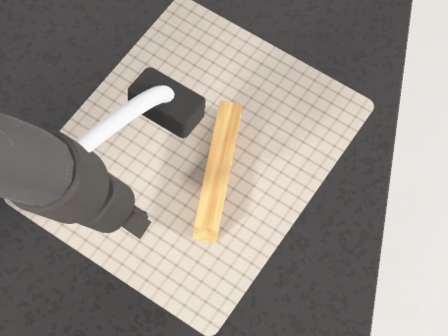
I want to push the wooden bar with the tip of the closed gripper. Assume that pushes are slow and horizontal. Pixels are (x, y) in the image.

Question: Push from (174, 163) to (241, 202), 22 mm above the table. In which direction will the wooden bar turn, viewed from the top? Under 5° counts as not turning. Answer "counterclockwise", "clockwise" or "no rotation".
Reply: counterclockwise
